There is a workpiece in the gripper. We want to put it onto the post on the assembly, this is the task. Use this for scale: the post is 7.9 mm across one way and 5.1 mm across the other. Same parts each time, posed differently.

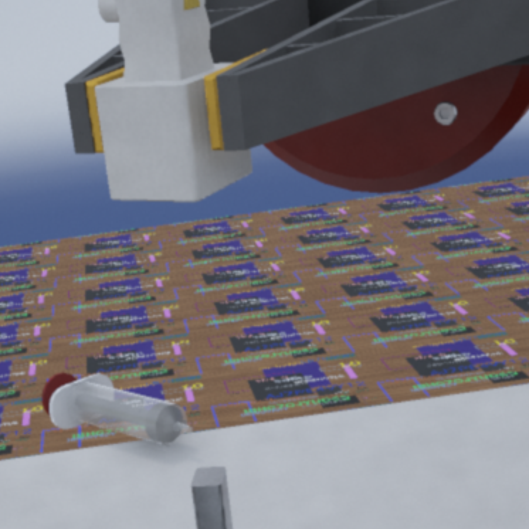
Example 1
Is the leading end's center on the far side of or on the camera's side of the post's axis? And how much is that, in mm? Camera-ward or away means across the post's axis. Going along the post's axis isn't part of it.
0 mm
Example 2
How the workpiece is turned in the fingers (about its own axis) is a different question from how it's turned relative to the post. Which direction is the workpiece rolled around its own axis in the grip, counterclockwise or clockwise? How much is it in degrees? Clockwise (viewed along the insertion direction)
5.6° clockwise
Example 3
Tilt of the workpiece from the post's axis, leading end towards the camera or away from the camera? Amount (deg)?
3.6° away

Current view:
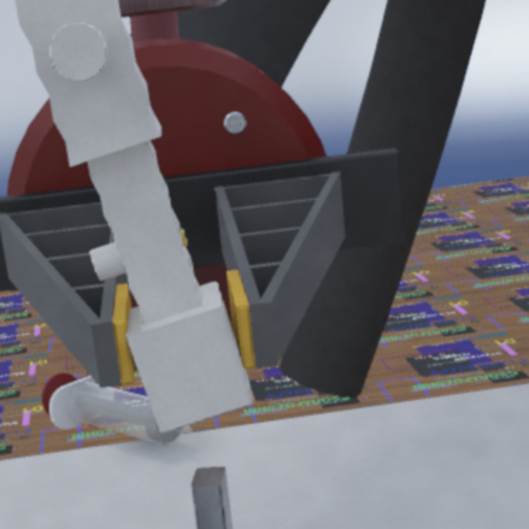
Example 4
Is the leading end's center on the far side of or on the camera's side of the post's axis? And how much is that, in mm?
1 mm to the far side
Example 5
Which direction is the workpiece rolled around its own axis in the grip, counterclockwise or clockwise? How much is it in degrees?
0.2° clockwise
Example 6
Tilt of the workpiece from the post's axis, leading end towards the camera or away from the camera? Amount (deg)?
1.5° towards

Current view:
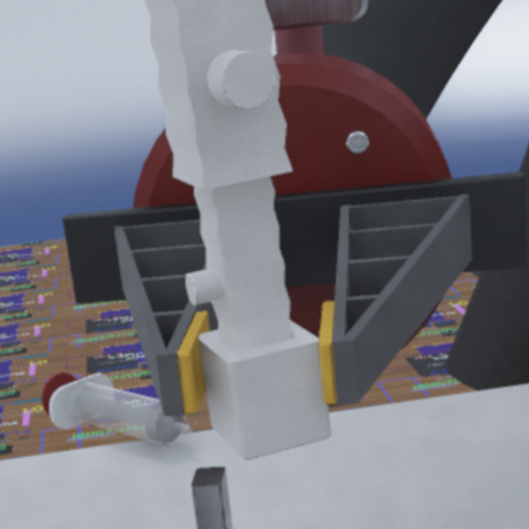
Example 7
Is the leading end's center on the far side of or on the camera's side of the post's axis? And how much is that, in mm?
2 mm to the far side
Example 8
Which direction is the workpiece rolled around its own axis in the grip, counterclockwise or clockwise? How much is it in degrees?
23.9° counterclockwise
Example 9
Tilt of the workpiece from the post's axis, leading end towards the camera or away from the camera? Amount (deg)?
0.8° away

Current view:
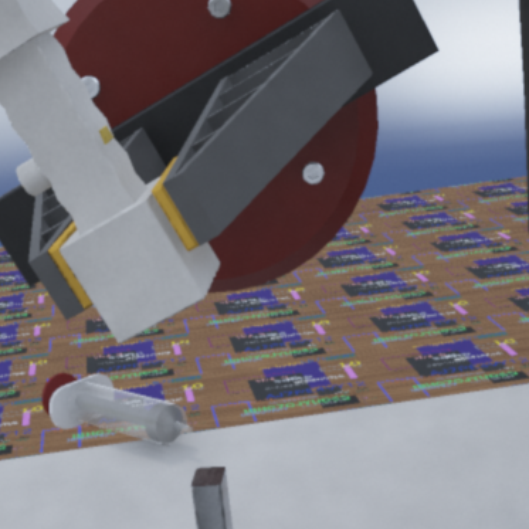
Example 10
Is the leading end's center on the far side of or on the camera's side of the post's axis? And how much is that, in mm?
4 mm to the camera's side
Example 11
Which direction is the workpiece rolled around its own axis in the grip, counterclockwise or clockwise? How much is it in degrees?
2.4° clockwise
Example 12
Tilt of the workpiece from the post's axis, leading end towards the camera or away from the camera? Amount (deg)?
2.3° towards

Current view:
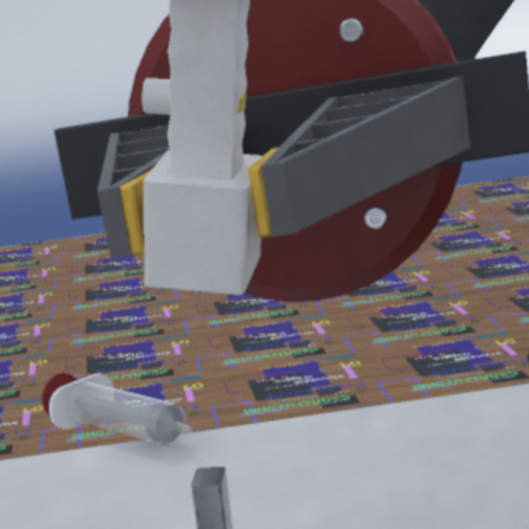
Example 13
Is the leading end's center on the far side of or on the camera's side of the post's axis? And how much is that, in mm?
2 mm to the far side
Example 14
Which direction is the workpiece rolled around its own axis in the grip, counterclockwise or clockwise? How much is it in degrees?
0.7° clockwise
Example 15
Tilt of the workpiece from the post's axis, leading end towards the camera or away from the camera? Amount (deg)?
7.8° away

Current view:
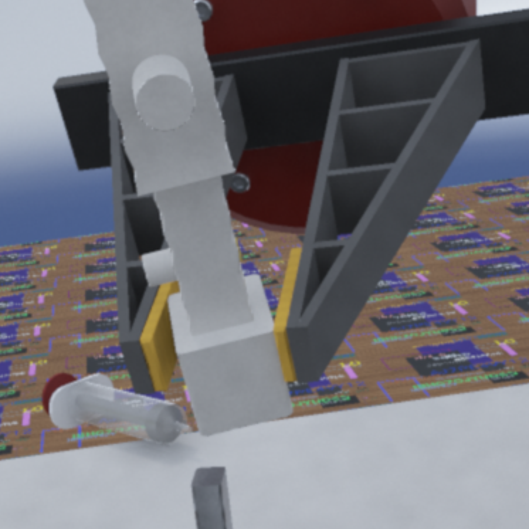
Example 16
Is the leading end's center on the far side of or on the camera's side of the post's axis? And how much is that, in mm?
4 mm to the far side
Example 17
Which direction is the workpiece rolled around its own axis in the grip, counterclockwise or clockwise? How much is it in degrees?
16.5° counterclockwise
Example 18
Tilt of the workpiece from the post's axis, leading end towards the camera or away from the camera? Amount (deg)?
16.1° away
